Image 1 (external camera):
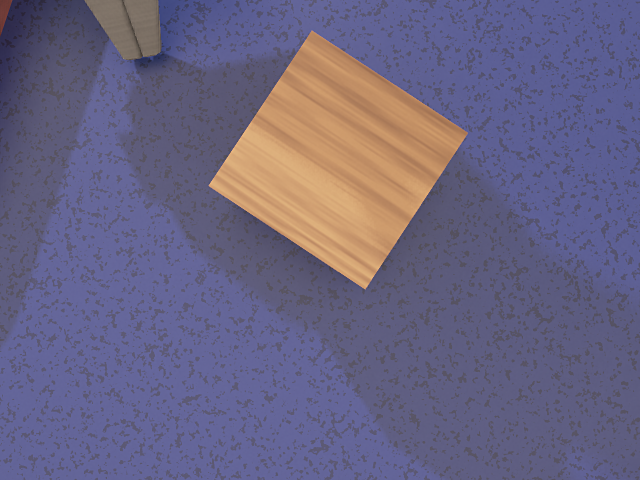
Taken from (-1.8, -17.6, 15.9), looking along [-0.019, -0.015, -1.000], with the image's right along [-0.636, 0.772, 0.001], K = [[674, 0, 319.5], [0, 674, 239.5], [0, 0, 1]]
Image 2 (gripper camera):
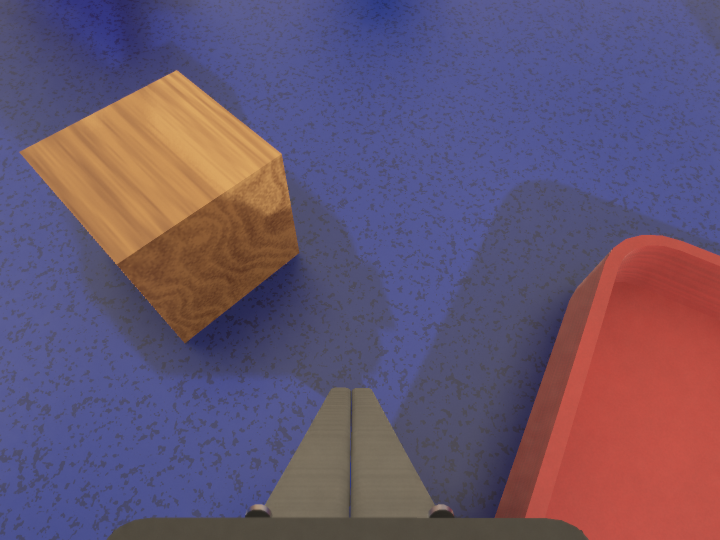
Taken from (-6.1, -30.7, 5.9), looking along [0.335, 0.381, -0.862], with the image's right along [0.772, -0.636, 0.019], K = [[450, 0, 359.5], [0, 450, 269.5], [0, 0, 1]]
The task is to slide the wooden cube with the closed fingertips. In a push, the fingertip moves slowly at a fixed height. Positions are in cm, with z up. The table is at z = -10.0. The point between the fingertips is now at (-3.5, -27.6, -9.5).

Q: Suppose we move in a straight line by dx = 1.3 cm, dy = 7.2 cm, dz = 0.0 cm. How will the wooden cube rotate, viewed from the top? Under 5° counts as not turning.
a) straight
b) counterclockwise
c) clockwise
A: b

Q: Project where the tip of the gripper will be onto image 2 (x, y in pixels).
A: (265, 240)

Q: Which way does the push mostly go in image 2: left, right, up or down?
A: up

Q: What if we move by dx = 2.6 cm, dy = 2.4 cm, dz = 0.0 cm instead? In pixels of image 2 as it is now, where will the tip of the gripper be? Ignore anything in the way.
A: (364, 305)

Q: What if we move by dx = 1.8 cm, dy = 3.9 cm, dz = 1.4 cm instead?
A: (320, 271)
